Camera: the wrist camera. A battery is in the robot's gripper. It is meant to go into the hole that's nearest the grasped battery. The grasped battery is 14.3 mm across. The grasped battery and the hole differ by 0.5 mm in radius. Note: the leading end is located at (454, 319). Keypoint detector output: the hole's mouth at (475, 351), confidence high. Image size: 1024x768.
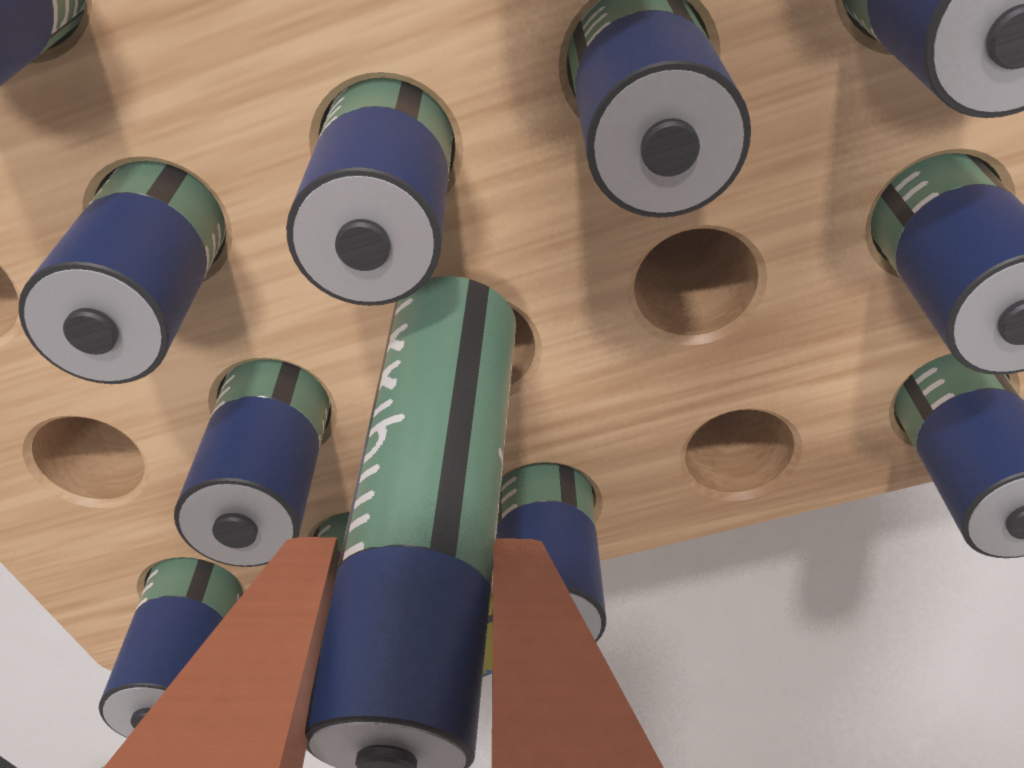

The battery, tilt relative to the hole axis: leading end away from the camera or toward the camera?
Toward
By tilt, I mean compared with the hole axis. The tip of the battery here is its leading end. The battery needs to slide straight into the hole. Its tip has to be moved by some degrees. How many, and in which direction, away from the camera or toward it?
13.3 degrees, away from the camera.
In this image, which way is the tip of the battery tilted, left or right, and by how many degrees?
Right, 3.7 degrees
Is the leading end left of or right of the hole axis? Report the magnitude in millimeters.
2.8 mm left
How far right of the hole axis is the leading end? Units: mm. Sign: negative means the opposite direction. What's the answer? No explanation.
-2.8
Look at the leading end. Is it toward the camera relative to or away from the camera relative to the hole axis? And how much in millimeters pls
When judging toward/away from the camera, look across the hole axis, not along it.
9.2 mm toward
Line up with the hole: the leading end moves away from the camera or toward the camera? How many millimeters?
9.2 mm away
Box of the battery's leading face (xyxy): [393, 274, 515, 360]
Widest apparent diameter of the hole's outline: 119 px
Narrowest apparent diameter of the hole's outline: 98 px
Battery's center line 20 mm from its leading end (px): (433, 458)
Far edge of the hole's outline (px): (472, 398)
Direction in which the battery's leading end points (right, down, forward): [0.07, -0.76, 0.65]
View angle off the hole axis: 34.5 degrees
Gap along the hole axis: 6.9 mm
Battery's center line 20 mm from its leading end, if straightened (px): (447, 427)
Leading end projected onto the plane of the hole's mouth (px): (457, 288)
